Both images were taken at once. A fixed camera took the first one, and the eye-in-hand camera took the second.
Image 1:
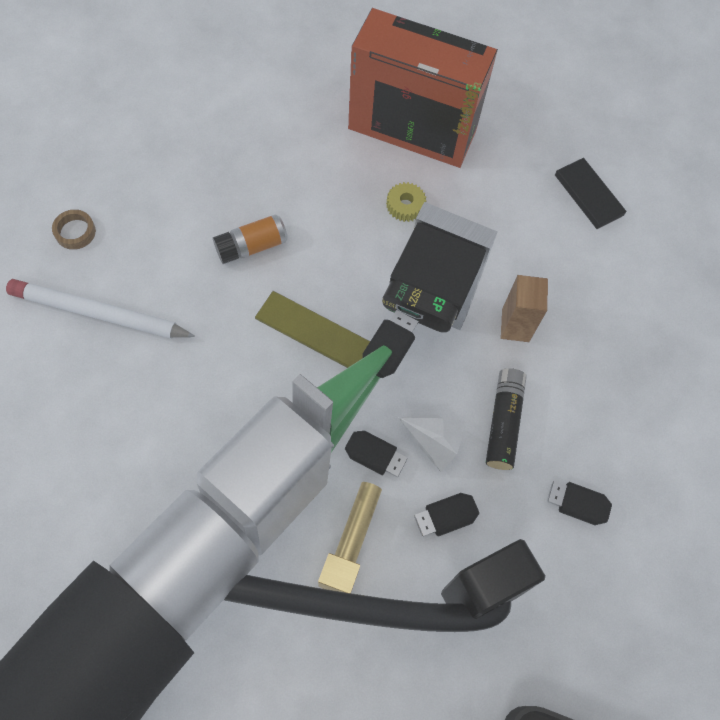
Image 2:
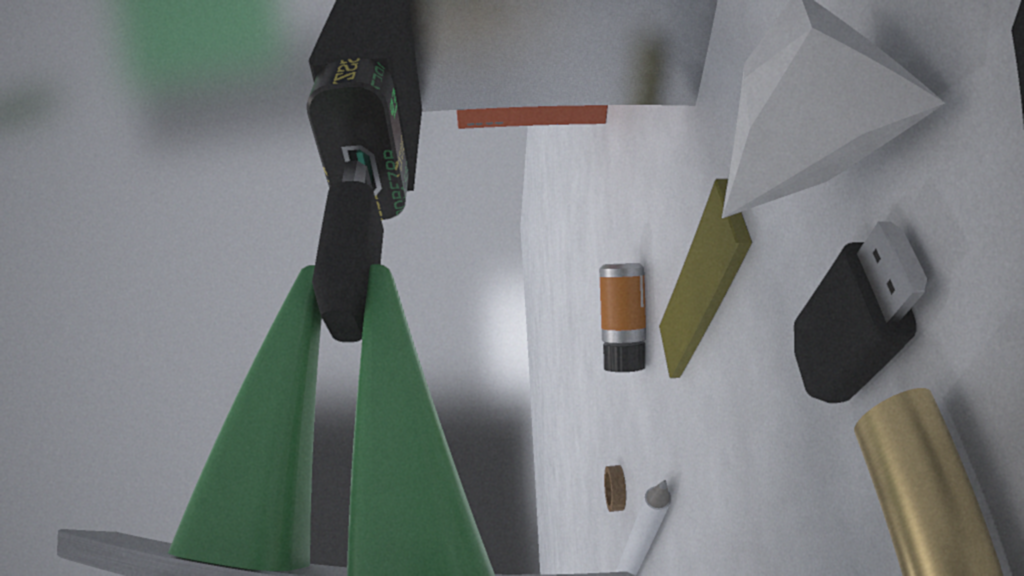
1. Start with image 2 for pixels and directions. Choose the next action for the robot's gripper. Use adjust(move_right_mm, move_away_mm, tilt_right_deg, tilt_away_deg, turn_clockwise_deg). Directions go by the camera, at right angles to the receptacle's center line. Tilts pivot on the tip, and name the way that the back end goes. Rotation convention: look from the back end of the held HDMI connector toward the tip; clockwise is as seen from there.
adjust(0.0, 0.1, -2, -5, -1)
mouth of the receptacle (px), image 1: (409, 312)
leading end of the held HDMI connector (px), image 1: (407, 316)
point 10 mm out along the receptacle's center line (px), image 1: (402, 327)
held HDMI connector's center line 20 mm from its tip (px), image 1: (390, 344)
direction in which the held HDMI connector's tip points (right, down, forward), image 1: [0.50, -0.79, 0.36]
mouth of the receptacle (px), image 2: (363, 172)
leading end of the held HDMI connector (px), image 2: (361, 181)
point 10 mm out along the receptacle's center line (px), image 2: (357, 201)
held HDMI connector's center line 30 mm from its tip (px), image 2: (346, 289)
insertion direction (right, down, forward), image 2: [-0.05, -0.79, 0.62]
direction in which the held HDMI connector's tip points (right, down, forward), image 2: [-0.05, -0.84, 0.54]
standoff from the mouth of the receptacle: 3 mm
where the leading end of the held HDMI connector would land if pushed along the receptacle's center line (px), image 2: (363, 172)
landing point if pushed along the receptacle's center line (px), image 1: (409, 312)
